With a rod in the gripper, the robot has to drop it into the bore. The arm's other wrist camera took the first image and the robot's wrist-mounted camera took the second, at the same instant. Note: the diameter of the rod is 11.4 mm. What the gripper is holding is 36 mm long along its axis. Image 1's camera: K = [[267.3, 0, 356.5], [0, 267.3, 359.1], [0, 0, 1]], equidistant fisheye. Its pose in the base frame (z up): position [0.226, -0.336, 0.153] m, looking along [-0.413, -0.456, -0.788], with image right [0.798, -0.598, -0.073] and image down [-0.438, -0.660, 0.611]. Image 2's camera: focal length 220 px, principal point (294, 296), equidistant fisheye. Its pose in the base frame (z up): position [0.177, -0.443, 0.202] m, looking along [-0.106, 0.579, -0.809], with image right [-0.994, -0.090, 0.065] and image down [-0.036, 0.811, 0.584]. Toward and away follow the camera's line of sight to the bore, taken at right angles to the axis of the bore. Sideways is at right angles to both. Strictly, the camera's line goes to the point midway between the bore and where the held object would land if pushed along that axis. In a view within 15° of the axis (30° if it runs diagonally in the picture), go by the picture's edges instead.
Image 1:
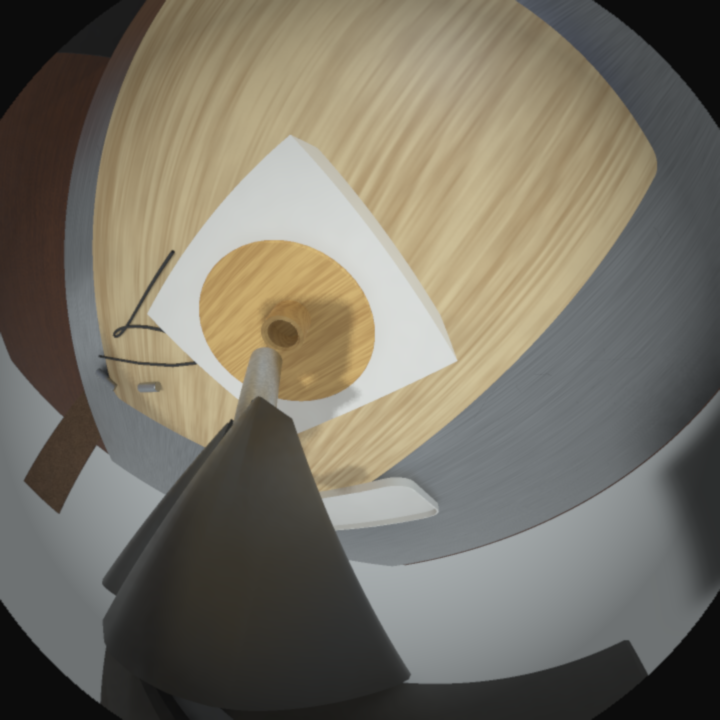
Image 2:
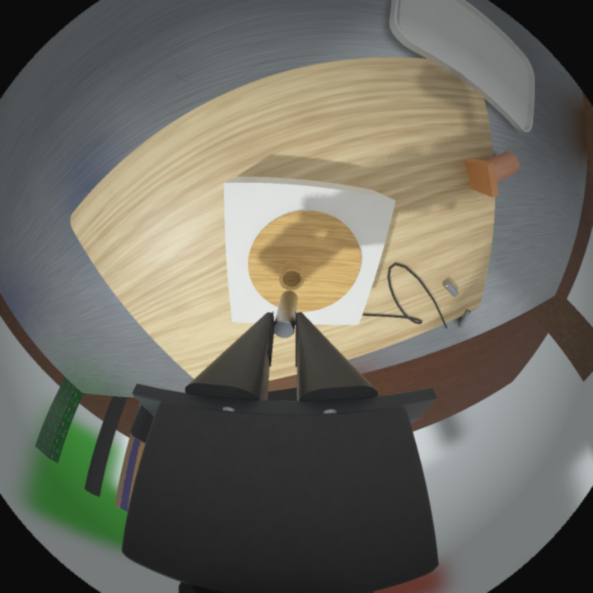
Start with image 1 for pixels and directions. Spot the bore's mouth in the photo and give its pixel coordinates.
(281, 335)
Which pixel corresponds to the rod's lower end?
(266, 359)
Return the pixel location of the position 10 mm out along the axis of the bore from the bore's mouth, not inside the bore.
(274, 349)
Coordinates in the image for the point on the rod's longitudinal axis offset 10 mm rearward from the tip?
(262, 379)
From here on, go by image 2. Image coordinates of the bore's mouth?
(291, 279)
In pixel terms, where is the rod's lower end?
(289, 298)
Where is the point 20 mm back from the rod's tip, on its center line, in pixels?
(286, 314)
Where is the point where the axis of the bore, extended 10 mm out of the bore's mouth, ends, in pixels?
(292, 287)
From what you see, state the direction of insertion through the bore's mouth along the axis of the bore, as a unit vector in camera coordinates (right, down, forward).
[-0.07, -0.58, 0.81]
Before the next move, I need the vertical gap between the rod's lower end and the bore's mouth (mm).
19.9
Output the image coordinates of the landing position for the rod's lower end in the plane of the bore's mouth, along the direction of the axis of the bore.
(288, 281)
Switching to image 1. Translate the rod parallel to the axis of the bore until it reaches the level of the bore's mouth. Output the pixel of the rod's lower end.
(283, 329)
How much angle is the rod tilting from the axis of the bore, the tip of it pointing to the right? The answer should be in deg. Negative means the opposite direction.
-10
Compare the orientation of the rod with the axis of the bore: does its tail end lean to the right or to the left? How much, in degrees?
10° right
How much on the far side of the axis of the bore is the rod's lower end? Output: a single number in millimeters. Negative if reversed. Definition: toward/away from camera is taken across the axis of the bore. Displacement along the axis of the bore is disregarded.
-3.1
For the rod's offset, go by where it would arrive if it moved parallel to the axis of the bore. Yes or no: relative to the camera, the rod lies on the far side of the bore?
No
